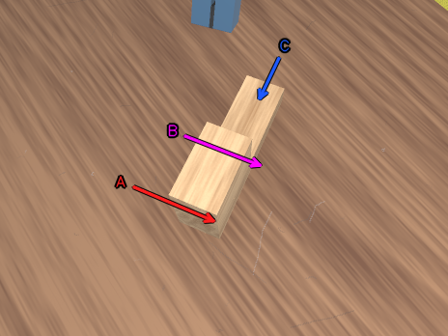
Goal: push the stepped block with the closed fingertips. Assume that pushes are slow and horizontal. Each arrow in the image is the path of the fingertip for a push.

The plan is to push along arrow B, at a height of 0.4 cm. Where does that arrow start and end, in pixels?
From [185, 136] to [259, 165]

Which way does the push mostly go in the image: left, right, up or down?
right

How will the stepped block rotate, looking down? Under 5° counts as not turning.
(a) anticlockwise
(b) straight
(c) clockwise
c
